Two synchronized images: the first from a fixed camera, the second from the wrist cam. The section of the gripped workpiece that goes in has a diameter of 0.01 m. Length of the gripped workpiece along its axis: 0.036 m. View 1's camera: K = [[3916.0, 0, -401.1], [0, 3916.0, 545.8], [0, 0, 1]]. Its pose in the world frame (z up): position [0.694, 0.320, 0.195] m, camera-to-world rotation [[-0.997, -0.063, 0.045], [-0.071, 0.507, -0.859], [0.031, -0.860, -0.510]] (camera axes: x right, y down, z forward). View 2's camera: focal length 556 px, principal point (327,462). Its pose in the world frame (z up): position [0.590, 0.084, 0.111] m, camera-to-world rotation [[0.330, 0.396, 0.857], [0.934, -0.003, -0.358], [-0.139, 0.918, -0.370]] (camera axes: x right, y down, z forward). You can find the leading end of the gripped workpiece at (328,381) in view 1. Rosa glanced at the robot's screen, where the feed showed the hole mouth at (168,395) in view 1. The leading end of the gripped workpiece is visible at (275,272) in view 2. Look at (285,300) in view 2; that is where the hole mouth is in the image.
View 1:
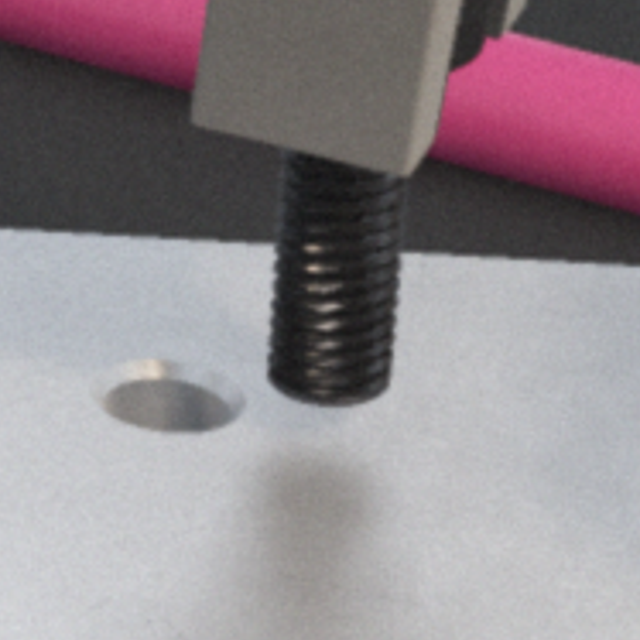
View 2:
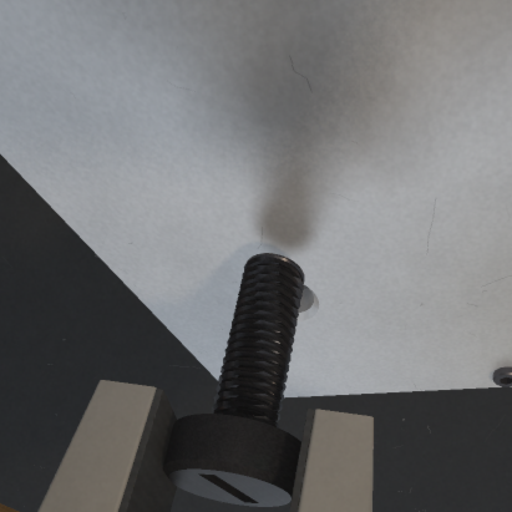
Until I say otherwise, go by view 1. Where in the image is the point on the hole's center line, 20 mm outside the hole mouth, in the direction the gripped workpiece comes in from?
(195,169)
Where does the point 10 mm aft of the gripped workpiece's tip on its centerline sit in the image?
(337,265)
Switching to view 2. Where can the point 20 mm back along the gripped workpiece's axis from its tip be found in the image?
(252,384)
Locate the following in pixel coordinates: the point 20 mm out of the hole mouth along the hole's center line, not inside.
(265,396)
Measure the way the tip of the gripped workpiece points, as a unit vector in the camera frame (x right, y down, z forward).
[0.14, -0.94, 0.32]
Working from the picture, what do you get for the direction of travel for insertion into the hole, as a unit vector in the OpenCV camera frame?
[0.14, -0.92, 0.37]
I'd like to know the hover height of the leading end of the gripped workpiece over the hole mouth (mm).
4
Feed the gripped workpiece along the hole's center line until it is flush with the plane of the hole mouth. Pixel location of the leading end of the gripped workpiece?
(280,250)
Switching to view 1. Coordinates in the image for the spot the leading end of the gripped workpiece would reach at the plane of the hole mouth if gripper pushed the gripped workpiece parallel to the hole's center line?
(321,430)
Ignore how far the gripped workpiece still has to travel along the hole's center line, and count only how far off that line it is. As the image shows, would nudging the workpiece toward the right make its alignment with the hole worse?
Yes
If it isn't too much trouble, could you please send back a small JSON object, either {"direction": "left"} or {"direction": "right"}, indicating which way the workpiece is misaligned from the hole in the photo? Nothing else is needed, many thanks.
{"direction": "right"}
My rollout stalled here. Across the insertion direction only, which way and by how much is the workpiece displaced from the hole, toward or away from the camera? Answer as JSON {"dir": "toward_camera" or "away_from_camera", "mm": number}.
{"dir": "toward_camera", "mm": 3}
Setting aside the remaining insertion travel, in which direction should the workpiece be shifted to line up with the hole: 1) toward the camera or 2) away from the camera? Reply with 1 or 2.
2
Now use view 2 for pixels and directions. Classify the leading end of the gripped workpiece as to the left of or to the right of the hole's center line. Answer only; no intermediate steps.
Left
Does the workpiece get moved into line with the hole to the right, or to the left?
right
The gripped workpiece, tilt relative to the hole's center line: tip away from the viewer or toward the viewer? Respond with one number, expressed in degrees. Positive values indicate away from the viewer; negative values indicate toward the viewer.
-3
